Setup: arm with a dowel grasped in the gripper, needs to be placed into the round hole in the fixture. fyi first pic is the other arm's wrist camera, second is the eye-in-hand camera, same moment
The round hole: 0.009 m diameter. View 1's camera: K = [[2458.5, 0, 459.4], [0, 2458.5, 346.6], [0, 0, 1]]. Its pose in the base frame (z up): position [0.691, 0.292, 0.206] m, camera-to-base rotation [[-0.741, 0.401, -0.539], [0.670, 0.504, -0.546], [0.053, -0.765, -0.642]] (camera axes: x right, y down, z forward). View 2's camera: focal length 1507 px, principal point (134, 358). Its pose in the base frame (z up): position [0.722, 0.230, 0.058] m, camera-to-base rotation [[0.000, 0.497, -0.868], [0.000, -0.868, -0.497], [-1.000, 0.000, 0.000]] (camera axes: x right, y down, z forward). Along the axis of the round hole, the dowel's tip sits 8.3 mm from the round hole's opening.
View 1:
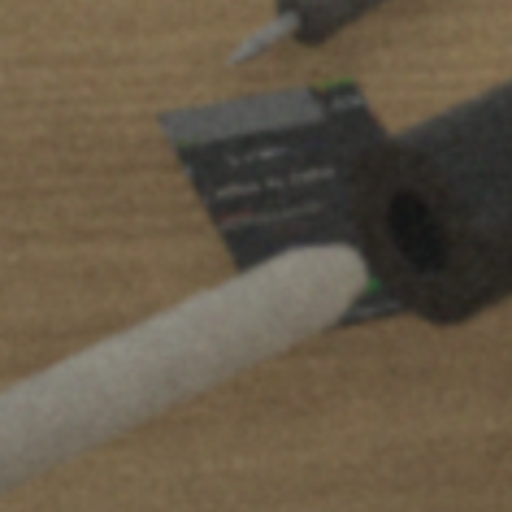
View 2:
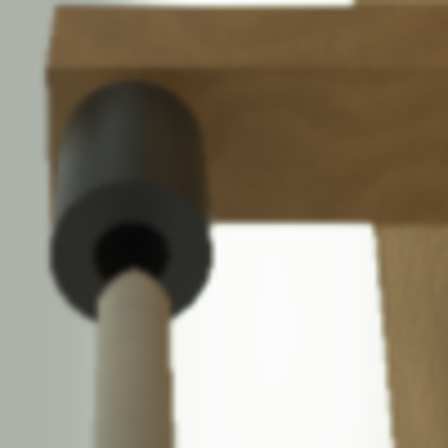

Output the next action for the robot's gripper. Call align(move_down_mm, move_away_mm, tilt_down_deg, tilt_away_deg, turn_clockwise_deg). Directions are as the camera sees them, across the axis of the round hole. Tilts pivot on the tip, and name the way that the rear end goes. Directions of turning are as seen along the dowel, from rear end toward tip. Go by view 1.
align(-0.1, -0.3, 0, 0, 0)
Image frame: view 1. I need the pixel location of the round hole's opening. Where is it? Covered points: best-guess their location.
(415, 235)
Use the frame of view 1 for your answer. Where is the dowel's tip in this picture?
(350, 268)
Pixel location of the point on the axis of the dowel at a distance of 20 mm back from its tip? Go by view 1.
(185, 351)
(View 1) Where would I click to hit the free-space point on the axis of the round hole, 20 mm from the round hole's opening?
(257, 314)
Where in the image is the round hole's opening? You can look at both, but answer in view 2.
(131, 257)
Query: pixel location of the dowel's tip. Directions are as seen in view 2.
(134, 290)
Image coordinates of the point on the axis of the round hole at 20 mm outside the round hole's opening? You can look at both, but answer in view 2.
(131, 338)
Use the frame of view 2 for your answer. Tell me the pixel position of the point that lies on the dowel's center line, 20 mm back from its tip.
(134, 379)
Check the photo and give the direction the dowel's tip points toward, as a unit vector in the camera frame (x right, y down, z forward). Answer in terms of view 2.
[0.00, -0.50, 0.87]
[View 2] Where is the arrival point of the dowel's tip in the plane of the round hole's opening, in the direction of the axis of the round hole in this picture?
(134, 259)
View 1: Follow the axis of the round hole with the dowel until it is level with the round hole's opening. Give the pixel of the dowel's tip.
(414, 236)
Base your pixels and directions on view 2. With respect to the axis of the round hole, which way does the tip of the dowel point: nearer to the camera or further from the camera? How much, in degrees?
0 degrees
